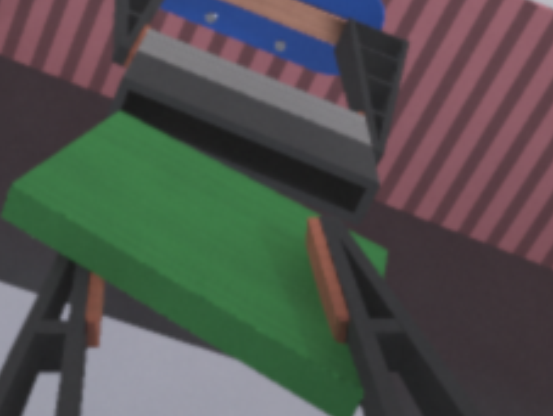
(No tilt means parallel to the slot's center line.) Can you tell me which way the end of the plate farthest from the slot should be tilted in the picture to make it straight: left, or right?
Right
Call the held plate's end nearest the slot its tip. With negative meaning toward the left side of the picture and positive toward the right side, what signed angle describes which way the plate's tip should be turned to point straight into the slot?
-12°
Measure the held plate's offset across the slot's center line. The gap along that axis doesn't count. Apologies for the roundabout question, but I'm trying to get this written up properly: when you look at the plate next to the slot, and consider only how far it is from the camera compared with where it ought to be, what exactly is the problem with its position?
It's too close to the camera
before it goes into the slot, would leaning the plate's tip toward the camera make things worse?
no
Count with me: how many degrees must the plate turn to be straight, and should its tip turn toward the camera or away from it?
7 degrees, toward the camera.
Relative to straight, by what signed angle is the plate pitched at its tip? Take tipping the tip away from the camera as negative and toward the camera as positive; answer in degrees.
-7°
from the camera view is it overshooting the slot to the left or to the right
to the right
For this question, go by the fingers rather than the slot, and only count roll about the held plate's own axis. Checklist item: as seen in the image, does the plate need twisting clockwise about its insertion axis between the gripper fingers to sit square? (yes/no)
No
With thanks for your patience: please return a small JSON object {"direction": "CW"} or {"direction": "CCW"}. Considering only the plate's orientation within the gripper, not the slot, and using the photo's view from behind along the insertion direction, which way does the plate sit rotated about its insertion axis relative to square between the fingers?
{"direction": "CW"}
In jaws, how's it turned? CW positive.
+21°
